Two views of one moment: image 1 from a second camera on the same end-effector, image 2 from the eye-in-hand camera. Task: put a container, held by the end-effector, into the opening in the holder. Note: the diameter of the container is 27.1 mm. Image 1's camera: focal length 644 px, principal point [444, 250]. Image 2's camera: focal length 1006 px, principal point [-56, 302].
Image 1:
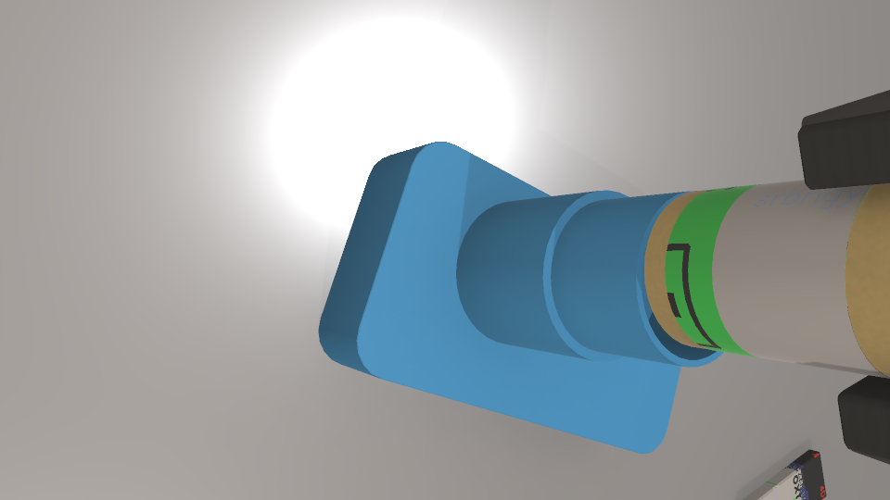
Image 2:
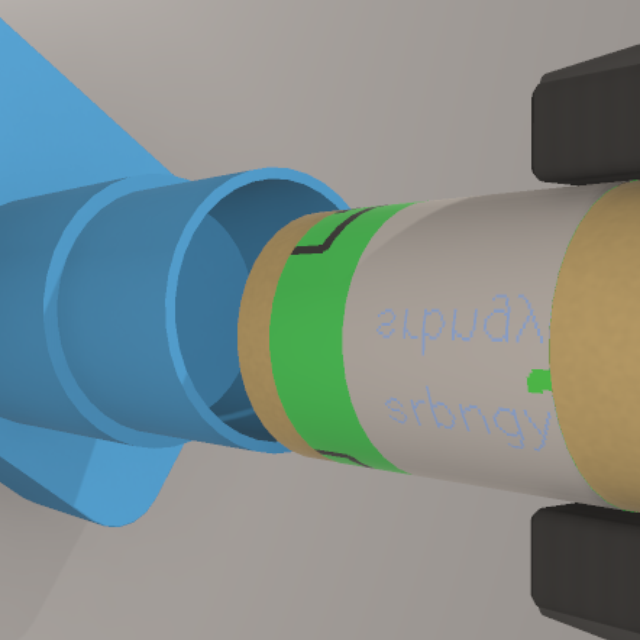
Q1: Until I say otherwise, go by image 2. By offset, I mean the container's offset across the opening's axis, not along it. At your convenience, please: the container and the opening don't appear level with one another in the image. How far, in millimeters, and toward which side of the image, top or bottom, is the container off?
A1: Toward the bottom, 3 mm
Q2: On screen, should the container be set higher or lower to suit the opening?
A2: higher
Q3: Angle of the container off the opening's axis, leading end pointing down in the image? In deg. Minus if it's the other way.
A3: 0
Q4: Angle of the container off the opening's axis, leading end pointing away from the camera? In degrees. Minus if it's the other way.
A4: -3
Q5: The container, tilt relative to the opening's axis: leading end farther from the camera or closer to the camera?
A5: closer
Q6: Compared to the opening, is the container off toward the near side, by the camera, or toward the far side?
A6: Toward the far side, 3 mm.
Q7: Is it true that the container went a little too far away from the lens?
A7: Yes
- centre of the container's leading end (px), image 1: [691, 268]
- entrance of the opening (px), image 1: [697, 278]
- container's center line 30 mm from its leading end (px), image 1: [871, 273]
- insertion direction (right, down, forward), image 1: [-0.53, 0.01, 0.85]
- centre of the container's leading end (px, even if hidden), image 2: [313, 334]
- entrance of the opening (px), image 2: [281, 310]
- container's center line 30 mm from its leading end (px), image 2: [594, 343]
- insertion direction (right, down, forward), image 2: [-0.43, 0.01, 0.90]
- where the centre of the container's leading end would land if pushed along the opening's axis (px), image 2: [302, 334]
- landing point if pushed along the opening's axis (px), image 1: [683, 268]
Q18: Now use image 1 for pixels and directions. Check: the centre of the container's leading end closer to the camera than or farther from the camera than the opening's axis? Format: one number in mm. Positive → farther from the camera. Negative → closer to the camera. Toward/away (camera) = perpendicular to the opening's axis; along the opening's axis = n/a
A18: -4
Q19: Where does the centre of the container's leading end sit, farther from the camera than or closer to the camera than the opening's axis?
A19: closer
